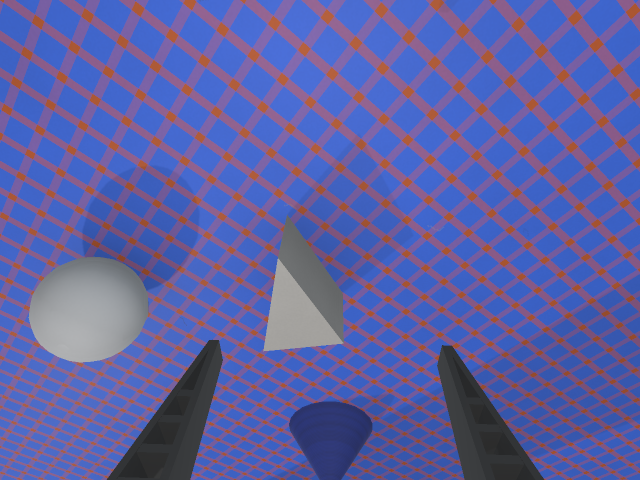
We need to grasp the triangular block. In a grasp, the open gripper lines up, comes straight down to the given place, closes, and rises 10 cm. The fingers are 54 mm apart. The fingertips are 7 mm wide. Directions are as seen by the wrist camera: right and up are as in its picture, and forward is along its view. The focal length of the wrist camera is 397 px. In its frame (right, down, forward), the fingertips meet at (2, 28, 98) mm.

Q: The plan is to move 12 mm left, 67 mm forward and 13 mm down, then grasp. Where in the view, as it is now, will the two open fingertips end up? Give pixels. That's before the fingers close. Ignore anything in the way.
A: (232, 337) and (361, 340)

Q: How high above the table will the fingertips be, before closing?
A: 14 mm

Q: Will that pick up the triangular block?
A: No.
